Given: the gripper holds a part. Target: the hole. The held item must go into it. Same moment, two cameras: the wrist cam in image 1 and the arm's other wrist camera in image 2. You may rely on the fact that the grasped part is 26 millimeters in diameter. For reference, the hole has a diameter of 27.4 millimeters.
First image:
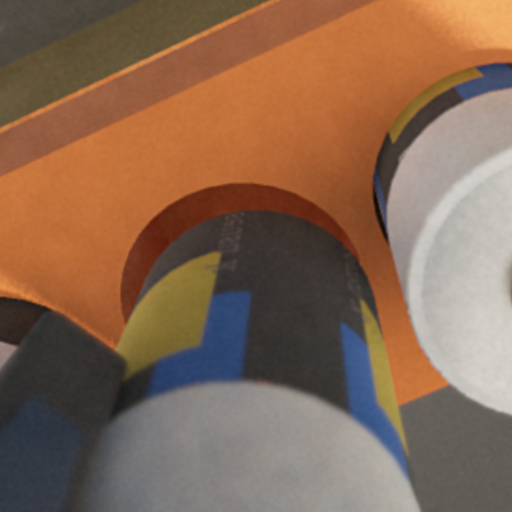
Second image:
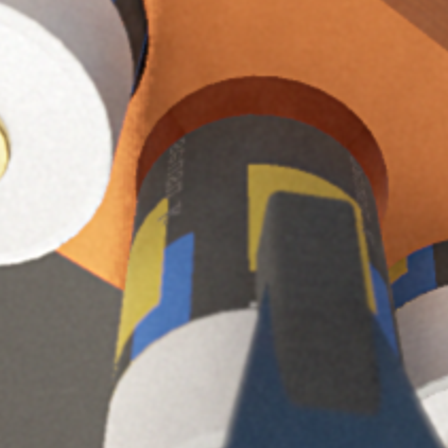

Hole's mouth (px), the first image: (243, 298)
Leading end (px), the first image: (257, 323)
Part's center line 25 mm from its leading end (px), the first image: (244, 466)
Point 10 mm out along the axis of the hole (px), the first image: (239, 347)
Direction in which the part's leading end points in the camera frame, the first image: [-0.01, -0.18, 0.98]
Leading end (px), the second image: (255, 225)
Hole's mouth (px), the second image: (261, 193)
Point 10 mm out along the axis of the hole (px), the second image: (256, 245)
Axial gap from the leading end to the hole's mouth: 3.1 mm
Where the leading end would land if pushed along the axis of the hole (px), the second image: (257, 210)
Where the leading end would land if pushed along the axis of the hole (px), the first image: (258, 309)

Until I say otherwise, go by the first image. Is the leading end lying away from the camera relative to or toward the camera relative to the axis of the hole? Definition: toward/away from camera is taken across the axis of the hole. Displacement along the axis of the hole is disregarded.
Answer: Away

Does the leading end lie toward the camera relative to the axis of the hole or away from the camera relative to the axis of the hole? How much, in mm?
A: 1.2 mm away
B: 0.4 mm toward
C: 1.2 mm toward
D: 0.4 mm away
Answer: A

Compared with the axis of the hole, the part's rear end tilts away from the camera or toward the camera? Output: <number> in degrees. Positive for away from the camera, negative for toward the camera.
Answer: -4.4

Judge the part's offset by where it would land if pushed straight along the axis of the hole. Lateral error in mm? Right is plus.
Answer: 1.7 mm

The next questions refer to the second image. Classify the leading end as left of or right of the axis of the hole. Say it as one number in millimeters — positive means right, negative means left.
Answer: -0.3
